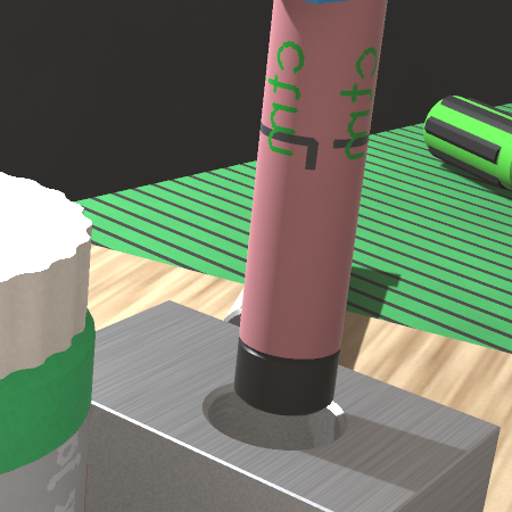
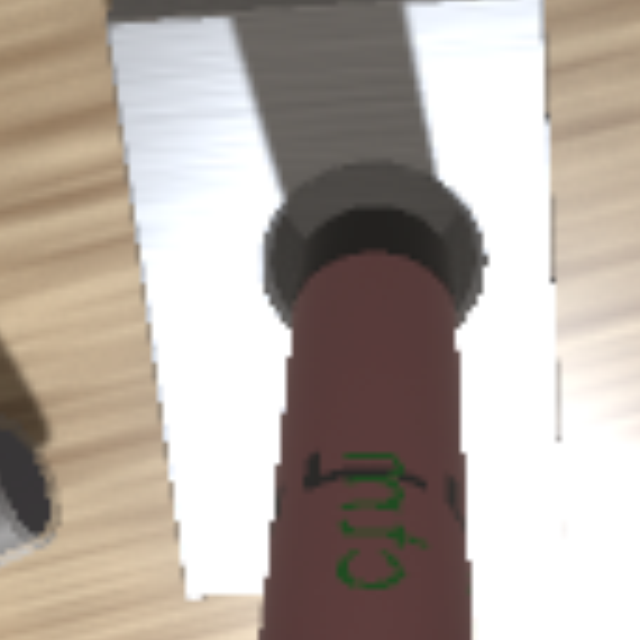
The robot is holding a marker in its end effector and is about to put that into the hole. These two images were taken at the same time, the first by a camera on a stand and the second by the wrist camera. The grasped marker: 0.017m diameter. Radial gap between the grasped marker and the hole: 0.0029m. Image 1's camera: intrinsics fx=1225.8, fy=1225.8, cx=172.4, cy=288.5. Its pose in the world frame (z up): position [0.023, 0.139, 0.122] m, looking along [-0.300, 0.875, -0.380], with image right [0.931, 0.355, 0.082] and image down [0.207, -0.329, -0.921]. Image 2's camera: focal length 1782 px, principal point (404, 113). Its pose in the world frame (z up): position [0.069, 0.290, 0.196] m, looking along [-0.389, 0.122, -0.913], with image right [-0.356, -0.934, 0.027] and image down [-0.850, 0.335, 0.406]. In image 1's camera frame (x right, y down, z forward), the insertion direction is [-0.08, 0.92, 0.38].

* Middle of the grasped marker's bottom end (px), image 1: (283, 396)
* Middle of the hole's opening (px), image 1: (274, 413)
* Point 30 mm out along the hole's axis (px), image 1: (295, 250)
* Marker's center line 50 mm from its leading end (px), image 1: (317, 106)
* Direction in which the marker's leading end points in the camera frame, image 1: [-0.08, 0.94, 0.34]
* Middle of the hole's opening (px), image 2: (373, 264)
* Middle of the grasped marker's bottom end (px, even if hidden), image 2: (375, 271)
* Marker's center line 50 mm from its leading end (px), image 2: (368, 584)
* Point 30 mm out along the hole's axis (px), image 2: (377, 419)
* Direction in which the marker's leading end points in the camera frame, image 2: [0.00, -0.43, 0.90]
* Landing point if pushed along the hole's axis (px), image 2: (375, 253)
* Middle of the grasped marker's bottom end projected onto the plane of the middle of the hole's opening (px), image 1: (280, 416)
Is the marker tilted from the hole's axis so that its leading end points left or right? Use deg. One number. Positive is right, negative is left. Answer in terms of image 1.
0.6
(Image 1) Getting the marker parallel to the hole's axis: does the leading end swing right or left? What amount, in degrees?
Left, 0.6°
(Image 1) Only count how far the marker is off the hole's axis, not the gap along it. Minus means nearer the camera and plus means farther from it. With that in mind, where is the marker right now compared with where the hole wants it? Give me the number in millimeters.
-0.9 mm
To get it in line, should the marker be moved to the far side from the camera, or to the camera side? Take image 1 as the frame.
To the far side from the camera, 0.9 mm.
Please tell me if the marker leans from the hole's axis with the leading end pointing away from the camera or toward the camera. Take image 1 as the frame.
Toward
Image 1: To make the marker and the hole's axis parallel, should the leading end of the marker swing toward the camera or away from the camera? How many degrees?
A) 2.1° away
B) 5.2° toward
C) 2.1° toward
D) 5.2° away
A
